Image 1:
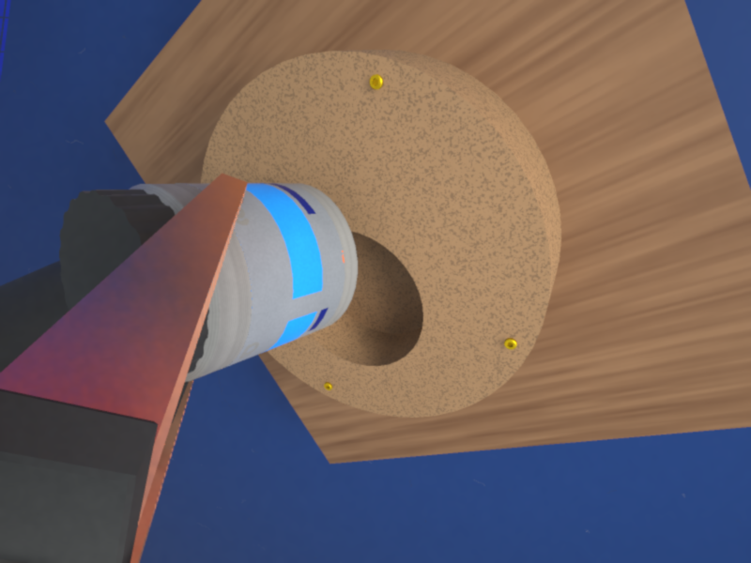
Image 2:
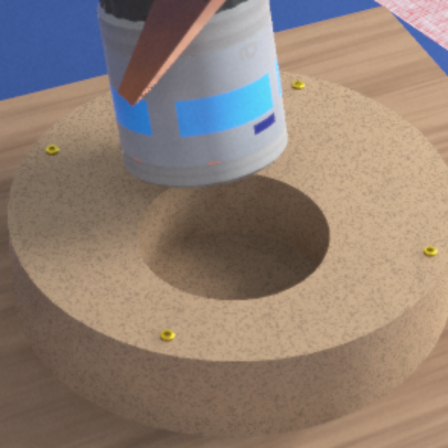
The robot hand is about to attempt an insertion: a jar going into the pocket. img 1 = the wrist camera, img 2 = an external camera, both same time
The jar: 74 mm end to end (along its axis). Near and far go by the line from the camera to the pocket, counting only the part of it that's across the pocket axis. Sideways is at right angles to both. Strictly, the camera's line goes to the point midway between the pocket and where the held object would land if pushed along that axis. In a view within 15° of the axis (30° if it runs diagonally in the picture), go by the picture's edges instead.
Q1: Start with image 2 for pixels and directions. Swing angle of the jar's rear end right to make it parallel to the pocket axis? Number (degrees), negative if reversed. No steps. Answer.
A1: +9

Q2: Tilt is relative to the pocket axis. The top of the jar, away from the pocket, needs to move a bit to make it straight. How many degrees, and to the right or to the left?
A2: 9° to the right

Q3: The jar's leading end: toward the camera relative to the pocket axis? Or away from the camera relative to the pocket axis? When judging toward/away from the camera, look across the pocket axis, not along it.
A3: Away

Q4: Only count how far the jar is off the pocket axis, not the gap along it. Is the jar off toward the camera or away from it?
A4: away

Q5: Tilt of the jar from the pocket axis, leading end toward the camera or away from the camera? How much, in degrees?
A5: 14 degrees toward

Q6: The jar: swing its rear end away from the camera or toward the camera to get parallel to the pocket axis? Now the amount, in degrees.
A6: 14 degrees toward

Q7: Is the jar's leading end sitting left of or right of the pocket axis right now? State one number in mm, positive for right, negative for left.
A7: -9.8

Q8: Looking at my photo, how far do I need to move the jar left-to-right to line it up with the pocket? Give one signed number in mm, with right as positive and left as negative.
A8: +9.8 mm
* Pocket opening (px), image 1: (351, 302)
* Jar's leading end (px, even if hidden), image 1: (302, 257)
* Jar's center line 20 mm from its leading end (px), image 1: (263, 265)
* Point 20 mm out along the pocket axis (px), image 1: (327, 325)
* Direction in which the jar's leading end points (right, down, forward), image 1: [0.57, -0.19, 0.80]
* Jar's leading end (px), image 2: (206, 153)
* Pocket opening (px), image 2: (233, 234)
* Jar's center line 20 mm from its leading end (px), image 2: (198, 102)
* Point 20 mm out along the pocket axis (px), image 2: (234, 190)
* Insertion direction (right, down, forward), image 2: [-0.10, 0.78, 0.62]
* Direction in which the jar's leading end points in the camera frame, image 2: [0.07, 0.90, 0.43]
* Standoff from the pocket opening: 14.5 mm
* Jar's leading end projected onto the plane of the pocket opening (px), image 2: (206, 184)
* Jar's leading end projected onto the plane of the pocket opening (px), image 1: (321, 244)
